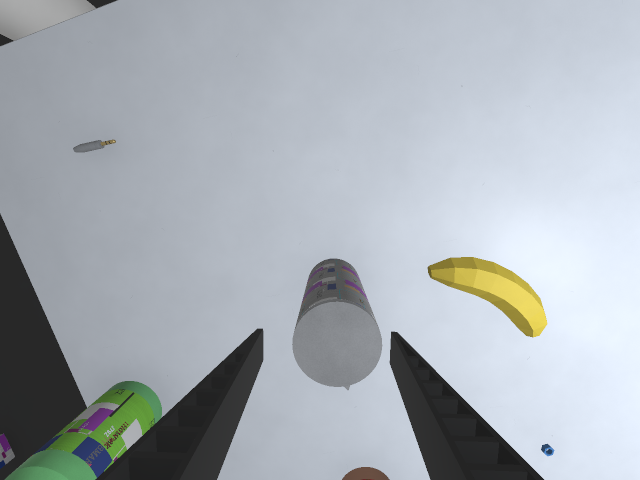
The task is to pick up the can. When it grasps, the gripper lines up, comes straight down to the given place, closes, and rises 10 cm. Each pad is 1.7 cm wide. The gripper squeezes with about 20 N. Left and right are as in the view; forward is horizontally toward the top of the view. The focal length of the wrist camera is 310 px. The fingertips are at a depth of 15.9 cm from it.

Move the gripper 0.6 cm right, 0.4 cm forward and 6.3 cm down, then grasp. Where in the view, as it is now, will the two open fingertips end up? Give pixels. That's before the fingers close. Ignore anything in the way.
(289, 298) and (381, 300)

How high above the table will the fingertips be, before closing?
9.4 cm

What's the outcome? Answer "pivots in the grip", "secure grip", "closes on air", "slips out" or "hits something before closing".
secure grip
